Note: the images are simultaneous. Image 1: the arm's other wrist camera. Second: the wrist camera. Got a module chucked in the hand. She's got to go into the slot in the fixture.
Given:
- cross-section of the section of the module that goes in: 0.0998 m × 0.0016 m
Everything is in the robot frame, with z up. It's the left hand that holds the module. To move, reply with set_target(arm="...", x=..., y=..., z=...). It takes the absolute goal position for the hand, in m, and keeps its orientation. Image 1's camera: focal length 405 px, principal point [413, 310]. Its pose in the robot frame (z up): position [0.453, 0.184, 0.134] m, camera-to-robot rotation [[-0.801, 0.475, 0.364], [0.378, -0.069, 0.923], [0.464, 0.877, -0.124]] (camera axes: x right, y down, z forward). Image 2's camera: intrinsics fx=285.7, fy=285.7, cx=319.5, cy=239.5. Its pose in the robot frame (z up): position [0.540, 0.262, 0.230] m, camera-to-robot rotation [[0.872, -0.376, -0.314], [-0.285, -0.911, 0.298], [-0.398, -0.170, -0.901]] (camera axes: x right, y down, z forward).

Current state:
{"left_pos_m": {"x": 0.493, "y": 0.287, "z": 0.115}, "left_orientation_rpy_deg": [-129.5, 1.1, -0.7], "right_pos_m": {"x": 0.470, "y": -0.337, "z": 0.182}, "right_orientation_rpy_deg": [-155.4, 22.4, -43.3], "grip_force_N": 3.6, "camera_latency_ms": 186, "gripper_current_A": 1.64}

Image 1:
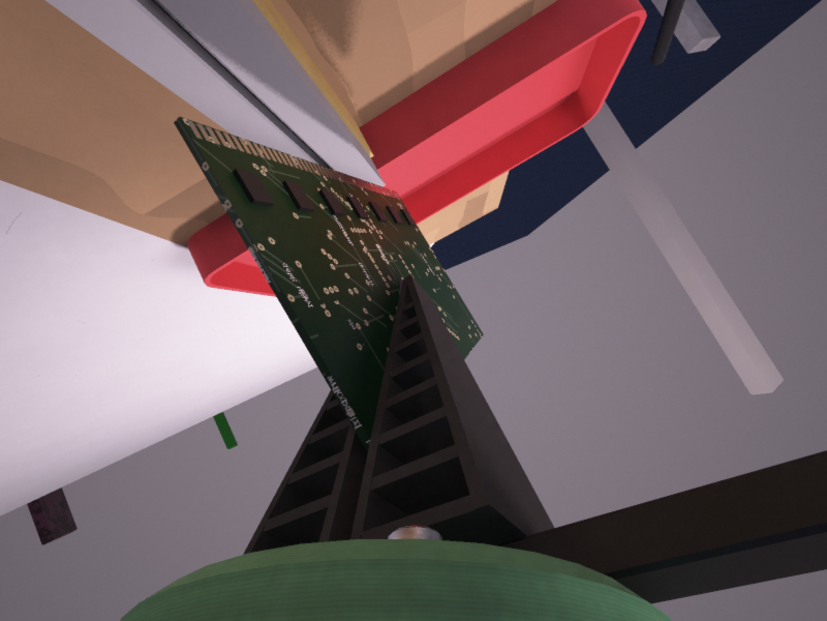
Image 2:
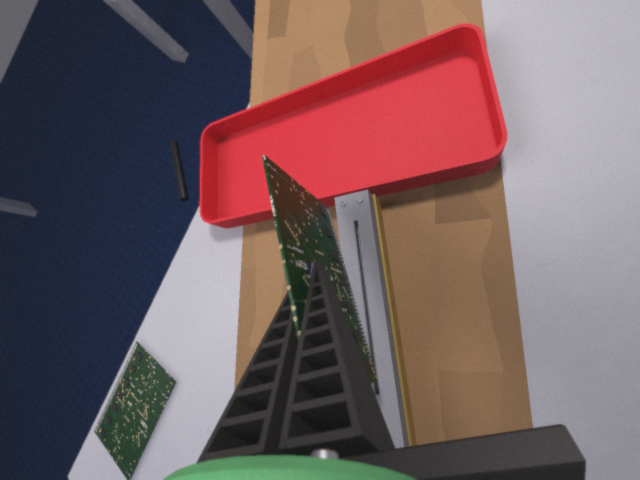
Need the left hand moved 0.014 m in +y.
set_target(arm="left", x=0.493, y=0.301, z=0.115)

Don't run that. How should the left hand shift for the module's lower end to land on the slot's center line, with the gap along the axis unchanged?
set_target(arm="left", x=0.495, y=0.275, z=0.115)

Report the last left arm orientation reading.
[-129.5, 1.1, -0.7]
